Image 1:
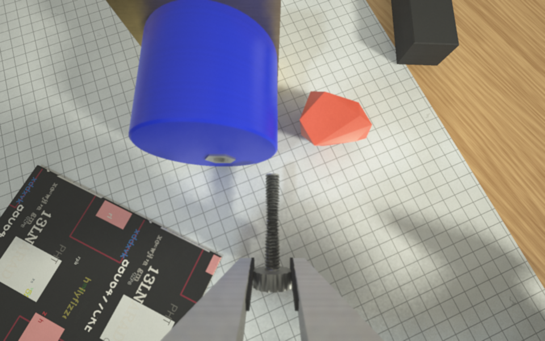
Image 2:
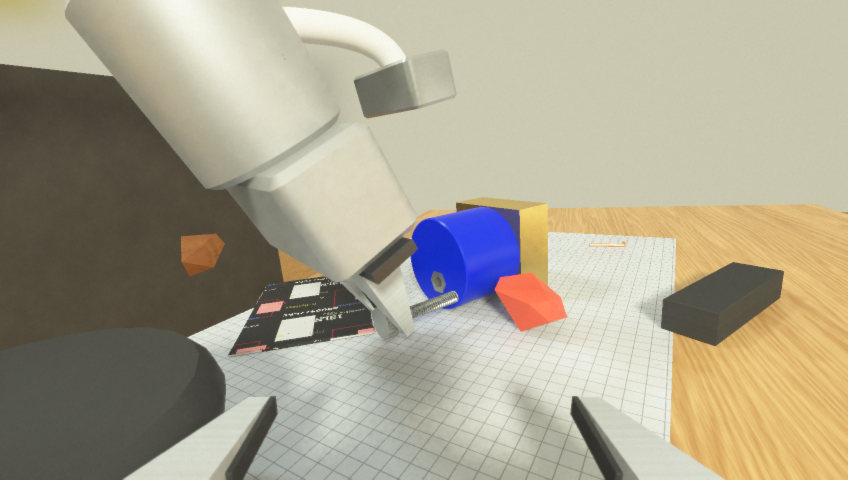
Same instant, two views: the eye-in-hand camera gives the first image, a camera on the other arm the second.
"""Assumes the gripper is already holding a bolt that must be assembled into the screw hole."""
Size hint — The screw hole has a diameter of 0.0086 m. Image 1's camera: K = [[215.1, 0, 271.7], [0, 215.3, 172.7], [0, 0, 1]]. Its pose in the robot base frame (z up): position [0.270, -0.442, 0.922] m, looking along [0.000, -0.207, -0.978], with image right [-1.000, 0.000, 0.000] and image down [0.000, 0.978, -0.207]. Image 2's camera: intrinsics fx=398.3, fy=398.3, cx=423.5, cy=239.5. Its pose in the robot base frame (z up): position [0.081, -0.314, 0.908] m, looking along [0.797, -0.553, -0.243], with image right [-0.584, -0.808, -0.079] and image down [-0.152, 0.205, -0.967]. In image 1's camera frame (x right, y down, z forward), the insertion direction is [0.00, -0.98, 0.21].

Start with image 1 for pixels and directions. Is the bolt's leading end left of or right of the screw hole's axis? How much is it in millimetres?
Right, 28.5 mm

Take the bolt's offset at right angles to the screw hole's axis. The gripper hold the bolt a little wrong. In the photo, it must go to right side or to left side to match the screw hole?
Left side
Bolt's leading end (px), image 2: (454, 296)
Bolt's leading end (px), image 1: (272, 174)
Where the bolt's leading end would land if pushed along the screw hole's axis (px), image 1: (272, 159)
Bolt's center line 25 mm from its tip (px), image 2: (423, 307)
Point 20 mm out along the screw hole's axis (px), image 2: (414, 289)
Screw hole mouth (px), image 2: (437, 282)
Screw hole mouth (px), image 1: (220, 159)
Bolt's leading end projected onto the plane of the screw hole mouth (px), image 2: (464, 292)
